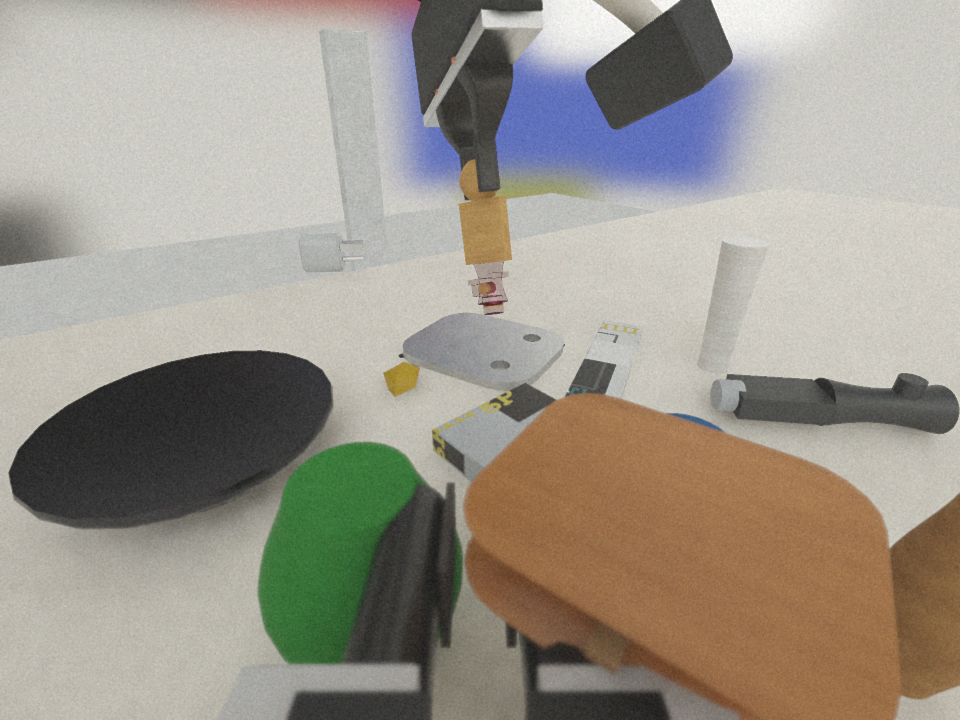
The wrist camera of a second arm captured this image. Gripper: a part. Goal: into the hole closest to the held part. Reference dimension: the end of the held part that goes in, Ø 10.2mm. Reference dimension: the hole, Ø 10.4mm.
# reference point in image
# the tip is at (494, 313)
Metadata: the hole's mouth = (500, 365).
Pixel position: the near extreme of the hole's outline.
(500, 370)
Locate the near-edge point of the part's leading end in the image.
(493, 314)
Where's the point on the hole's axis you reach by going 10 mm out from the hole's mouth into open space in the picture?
(500, 348)
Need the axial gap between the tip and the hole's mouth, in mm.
29.0 mm
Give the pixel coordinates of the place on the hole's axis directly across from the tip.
(501, 313)
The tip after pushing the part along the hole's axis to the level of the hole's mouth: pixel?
(493, 364)
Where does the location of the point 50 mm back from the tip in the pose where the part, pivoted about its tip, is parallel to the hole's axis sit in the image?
(495, 208)
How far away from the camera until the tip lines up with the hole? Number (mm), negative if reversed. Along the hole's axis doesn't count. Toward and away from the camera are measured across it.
-0.3
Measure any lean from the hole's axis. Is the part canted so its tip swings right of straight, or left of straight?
Right
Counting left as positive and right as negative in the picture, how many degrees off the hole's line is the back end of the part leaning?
7°
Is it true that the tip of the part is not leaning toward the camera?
No
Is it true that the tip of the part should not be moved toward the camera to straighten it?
Yes
